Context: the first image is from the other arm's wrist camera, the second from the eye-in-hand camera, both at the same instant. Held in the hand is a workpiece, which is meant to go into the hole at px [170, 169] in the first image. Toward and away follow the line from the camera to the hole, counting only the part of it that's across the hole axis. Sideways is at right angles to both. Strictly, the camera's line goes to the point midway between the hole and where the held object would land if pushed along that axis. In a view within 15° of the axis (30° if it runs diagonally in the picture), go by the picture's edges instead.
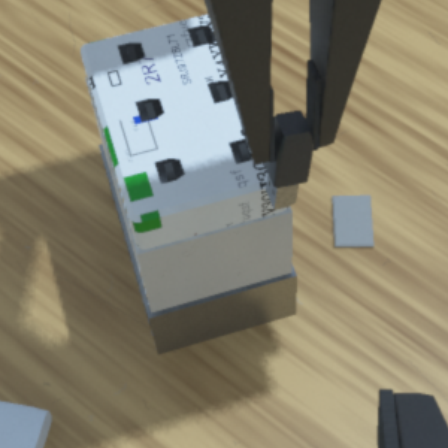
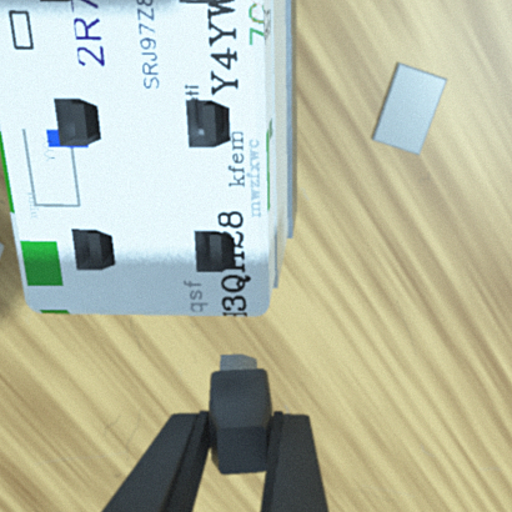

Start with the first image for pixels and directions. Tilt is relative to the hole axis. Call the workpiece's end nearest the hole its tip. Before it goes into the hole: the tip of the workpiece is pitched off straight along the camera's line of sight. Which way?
Toward the lens
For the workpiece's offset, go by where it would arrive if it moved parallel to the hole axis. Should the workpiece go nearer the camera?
No
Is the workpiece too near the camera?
Yes
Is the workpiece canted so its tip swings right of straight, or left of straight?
Left
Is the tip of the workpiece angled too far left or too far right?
Too far left
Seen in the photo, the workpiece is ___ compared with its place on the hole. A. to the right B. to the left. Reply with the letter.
A
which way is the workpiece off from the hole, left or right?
right
